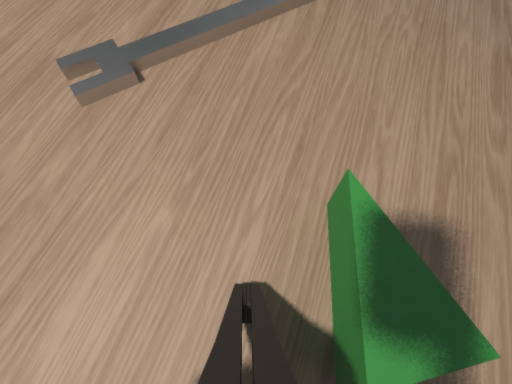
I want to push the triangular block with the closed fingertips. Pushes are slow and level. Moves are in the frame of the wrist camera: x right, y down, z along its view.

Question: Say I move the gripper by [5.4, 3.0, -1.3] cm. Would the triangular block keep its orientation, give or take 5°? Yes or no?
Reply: No

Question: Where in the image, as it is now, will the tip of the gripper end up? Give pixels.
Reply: [372, 370]

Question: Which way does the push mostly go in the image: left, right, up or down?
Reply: right

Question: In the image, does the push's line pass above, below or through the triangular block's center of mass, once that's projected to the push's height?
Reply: Below it
